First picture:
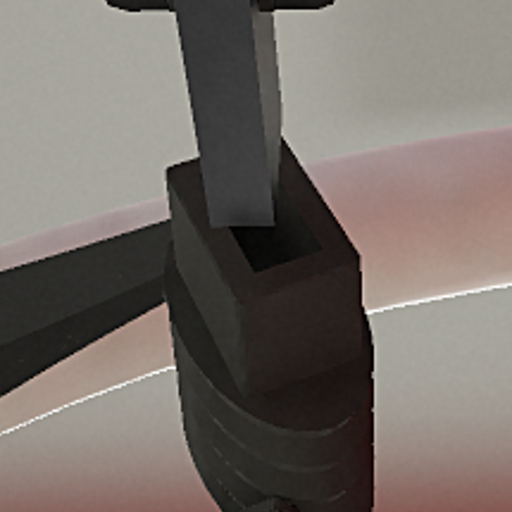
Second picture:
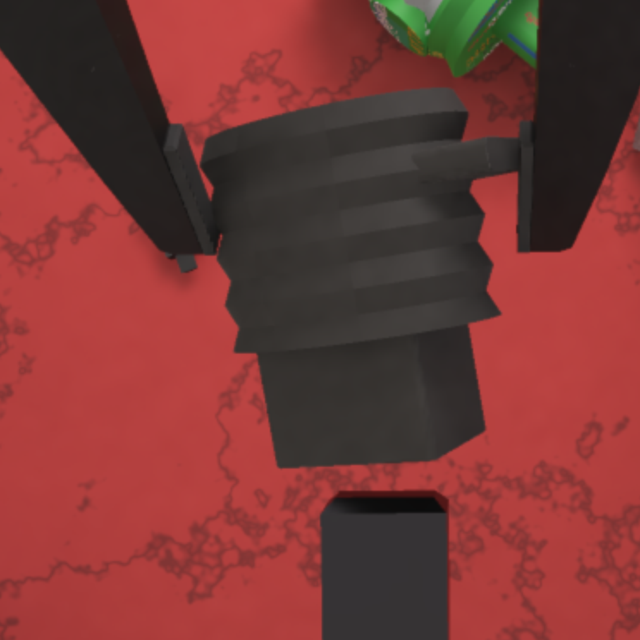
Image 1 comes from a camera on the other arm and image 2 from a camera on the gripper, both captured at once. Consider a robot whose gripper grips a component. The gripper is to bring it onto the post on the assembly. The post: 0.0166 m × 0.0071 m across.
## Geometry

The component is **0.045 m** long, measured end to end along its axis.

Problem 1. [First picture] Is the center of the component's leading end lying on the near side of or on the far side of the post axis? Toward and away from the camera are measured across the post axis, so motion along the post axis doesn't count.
Near side
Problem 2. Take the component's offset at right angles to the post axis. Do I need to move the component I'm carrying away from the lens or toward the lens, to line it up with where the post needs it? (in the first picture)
I need to move it away from the lens.
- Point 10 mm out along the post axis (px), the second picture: (385, 420)
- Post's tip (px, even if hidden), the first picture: (249, 177)
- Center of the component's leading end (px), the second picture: (382, 449)
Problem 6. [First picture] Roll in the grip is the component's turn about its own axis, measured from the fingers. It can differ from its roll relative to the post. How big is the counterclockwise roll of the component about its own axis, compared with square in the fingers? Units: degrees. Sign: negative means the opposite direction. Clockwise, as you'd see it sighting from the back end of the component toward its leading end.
-26
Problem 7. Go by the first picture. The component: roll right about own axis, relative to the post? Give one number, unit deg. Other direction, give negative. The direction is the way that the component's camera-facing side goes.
26
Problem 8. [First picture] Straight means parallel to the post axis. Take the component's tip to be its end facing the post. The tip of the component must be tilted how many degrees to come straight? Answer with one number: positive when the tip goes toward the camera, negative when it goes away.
+9°
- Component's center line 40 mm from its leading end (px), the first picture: (274, 427)
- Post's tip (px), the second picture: (386, 493)
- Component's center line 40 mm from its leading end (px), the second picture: (332, 157)
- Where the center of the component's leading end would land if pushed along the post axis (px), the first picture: (255, 180)
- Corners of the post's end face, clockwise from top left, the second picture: (339, 490), (435, 490), (433, 496), (335, 497)
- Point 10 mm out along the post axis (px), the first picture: (255, 229)
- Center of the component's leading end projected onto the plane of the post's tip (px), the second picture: (383, 492)
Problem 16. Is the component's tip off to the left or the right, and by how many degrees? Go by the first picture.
The right, 2°
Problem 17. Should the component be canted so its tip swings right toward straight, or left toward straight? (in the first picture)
Left
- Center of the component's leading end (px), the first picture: (259, 211)
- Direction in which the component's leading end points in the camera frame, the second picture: [0.16, 0.99, 0.06]
